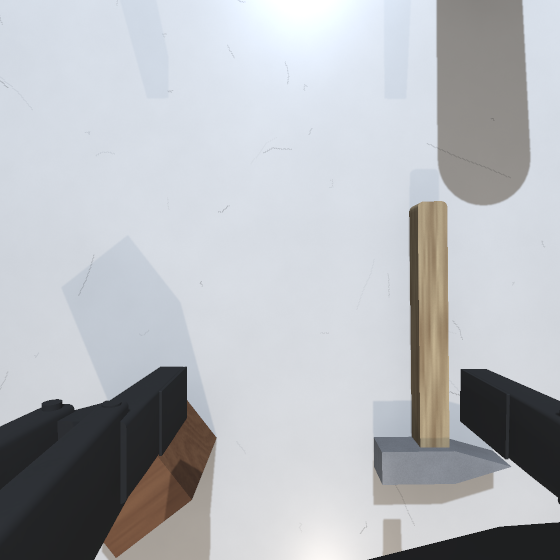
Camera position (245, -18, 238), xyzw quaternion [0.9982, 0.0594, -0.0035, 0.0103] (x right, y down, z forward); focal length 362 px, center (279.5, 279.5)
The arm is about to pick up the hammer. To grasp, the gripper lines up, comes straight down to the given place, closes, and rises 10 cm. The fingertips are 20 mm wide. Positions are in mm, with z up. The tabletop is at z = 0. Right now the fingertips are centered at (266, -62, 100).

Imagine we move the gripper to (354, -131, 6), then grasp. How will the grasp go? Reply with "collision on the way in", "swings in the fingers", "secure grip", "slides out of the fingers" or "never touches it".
secure grip

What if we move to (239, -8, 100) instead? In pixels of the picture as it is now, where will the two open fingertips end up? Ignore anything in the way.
(131, 244) and (406, 246)

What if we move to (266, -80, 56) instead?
(205, 399) and (413, 401)

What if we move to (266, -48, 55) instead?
(213, 336) and (420, 337)

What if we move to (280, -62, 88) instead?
(227, 387) and (479, 389)
